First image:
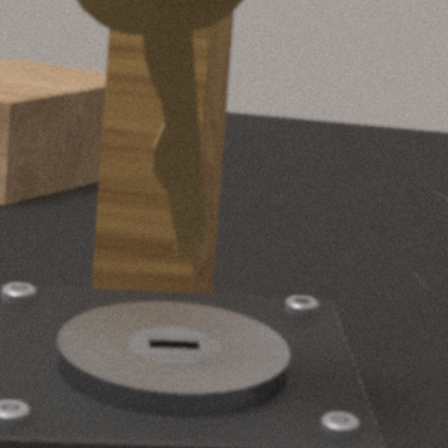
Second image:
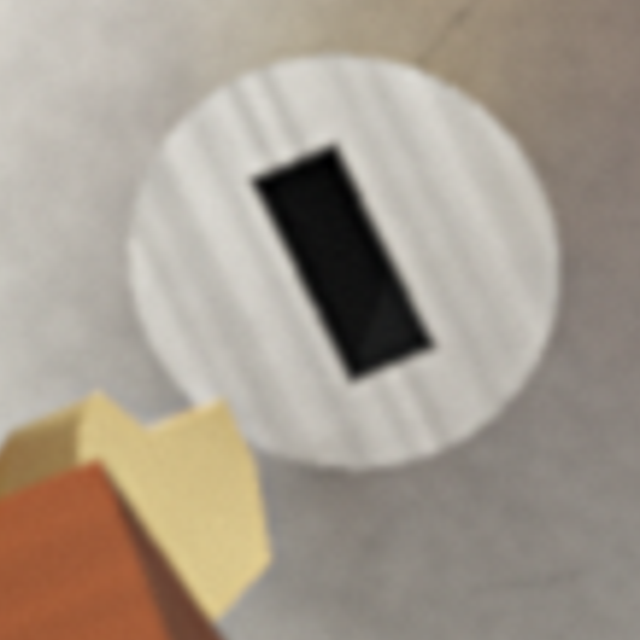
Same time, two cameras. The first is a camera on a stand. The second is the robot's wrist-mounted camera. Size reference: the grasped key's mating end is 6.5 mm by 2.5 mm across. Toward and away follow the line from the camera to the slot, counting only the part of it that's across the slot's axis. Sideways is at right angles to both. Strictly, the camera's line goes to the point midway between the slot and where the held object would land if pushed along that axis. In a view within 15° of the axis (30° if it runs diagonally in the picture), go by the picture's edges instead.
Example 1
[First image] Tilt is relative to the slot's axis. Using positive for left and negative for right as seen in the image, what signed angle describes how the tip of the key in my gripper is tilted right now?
-9°
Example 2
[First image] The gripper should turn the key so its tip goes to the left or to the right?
So the tip goes to the left.
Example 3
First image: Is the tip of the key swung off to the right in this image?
Yes.
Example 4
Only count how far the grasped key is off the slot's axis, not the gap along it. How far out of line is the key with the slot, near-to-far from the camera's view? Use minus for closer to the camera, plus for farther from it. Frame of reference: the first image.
-2.6 mm
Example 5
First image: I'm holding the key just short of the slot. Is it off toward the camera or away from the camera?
It's off toward the camera.
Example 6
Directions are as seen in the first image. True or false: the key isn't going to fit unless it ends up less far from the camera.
False
